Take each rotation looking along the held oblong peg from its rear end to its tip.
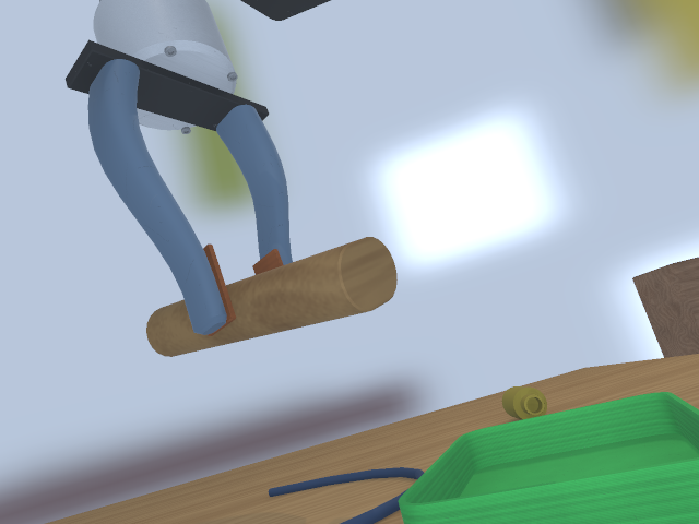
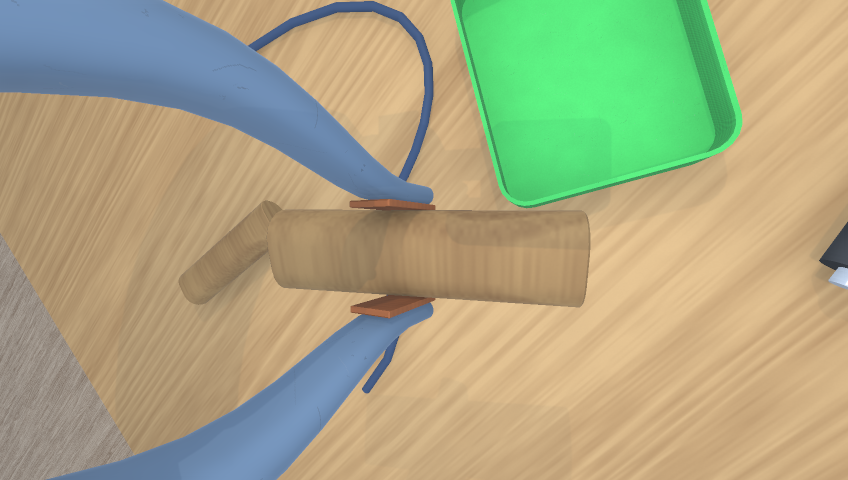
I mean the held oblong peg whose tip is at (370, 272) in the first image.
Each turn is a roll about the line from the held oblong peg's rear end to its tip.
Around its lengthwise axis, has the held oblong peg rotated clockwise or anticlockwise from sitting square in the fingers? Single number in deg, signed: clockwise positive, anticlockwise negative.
15.2

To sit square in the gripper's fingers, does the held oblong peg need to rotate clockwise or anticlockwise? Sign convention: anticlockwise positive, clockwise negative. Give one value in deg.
15.2
